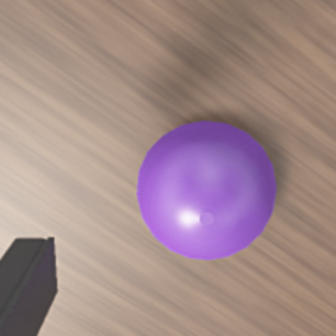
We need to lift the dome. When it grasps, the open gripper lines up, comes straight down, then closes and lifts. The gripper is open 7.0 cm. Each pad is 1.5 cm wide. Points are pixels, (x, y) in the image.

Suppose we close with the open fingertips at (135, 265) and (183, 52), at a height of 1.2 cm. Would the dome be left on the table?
Yes
